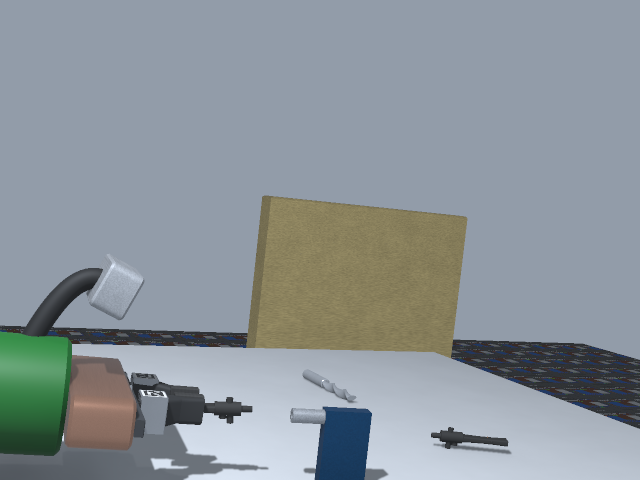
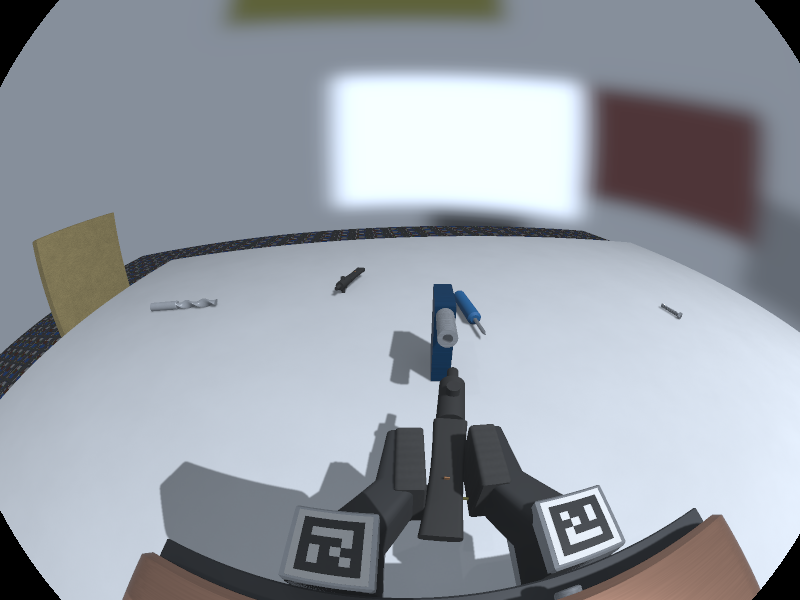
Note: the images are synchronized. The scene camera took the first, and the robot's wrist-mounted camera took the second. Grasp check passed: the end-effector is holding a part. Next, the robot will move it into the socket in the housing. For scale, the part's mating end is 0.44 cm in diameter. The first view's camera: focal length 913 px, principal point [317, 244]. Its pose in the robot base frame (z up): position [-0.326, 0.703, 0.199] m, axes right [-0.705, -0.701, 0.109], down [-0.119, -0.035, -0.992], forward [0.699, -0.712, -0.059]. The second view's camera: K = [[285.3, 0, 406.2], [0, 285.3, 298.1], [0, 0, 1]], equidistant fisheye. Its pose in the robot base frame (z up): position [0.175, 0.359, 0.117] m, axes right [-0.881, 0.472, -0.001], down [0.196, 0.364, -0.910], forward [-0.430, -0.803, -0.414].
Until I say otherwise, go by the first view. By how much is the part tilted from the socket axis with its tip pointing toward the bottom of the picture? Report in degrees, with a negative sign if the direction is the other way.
-1
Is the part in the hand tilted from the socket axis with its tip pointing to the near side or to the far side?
near side
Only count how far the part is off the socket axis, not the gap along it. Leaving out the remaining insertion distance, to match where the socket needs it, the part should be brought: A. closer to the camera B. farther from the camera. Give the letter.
B
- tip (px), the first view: [252, 409]
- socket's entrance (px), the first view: [291, 415]
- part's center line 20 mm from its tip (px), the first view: [222, 408]
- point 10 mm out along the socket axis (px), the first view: [277, 414]
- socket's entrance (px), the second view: [447, 338]
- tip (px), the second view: [452, 371]
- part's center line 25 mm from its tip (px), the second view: [450, 422]
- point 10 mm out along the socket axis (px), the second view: [449, 351]
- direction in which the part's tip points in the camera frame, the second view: [0.15, -0.45, 0.88]
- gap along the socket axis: 27.6 mm
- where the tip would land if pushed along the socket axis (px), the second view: [448, 333]
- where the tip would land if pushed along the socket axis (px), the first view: [292, 411]
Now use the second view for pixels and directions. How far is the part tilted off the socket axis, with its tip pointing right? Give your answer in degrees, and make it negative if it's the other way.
6
